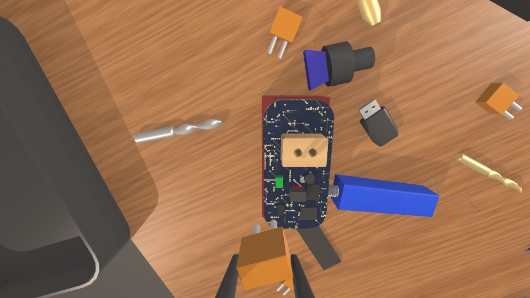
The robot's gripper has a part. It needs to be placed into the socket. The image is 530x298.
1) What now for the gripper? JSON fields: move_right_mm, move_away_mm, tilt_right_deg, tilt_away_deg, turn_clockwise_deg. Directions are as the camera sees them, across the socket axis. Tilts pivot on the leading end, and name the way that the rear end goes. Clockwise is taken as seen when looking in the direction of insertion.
{"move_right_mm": 27.0, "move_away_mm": -21.9, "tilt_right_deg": -1, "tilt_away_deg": 4, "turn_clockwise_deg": 17}

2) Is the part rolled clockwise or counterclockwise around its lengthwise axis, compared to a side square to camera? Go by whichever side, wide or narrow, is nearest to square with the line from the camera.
counterclockwise

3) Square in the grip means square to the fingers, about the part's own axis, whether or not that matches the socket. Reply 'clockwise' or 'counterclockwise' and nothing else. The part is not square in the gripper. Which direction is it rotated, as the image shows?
counterclockwise

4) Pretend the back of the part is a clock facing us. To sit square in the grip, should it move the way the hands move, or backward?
It should move the way the hands move, 16.9°.
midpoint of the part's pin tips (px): (265,225)
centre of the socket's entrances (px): (304,153)
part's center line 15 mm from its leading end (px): (265,245)
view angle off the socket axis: 19.3°
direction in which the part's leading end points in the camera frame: [0.00, -0.20, 0.98]
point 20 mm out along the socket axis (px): (312,165)
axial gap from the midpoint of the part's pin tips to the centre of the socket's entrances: 25 mm
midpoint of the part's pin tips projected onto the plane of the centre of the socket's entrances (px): (265,198)
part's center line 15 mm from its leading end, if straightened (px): (265,247)
